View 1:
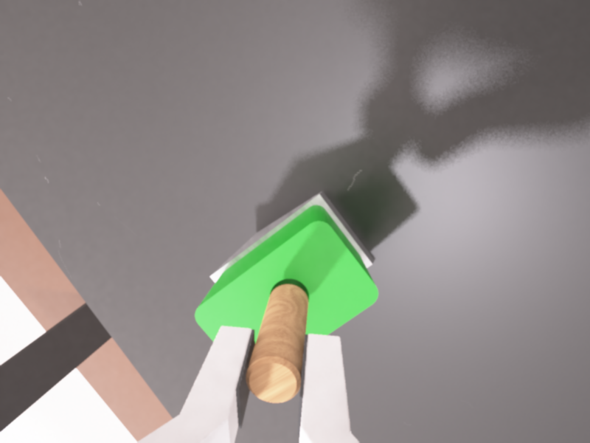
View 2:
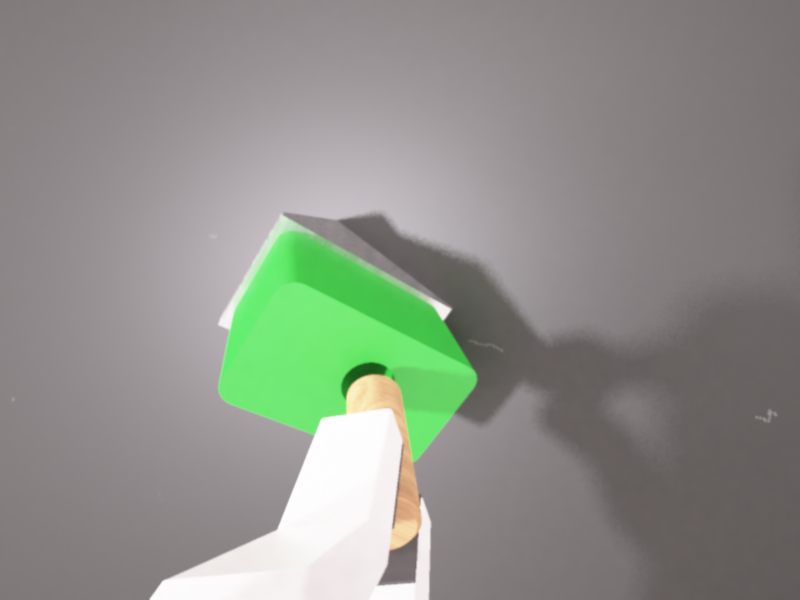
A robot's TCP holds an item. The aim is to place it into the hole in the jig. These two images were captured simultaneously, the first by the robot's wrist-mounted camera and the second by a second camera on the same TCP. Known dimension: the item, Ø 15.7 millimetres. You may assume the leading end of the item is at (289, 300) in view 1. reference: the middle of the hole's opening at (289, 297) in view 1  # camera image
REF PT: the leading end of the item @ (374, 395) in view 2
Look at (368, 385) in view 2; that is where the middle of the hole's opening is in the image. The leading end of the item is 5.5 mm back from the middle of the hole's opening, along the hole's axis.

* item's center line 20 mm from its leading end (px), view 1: (283, 329)
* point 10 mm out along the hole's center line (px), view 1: (288, 307)
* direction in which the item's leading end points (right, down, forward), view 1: [0.08, -0.29, 0.95]
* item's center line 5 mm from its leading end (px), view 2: (375, 405)
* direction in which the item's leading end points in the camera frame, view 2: [-0.10, -0.42, 0.90]
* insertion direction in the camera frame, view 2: [-0.21, -0.43, 0.88]
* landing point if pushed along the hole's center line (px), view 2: (371, 384)
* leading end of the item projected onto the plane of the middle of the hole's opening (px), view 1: (289, 295)
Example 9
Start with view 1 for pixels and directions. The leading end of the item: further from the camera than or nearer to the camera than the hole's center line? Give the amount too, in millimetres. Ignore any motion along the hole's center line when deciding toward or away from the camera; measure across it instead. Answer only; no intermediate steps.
0.9 mm nearer
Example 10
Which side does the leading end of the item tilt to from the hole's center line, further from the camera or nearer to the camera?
nearer
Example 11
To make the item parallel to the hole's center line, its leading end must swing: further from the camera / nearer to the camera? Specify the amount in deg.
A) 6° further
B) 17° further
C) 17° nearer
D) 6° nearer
A
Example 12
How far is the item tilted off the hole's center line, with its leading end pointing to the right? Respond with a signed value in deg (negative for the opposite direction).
+2
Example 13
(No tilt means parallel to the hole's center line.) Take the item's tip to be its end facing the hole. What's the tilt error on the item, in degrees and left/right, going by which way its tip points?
2° right
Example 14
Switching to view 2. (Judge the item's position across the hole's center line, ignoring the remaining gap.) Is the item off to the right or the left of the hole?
It's off to the right.
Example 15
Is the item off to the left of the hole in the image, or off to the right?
It's off to the right.
